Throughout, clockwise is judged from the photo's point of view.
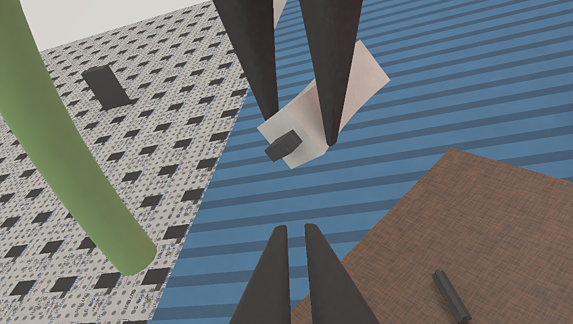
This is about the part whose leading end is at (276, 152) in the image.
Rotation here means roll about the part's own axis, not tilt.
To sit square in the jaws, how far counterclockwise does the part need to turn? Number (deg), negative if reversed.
-27
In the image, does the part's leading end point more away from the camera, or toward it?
Toward
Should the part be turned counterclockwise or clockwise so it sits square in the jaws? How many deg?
27° clockwise
